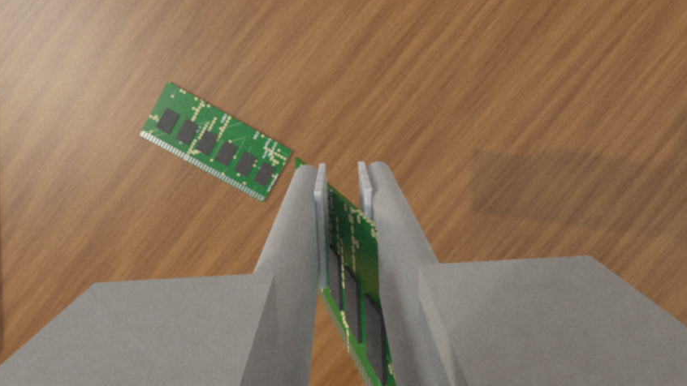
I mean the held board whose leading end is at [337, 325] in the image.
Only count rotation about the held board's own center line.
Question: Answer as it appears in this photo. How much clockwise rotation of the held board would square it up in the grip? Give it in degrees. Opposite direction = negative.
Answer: 16.5

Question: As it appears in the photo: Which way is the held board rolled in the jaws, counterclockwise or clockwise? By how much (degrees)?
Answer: 16.5° counterclockwise
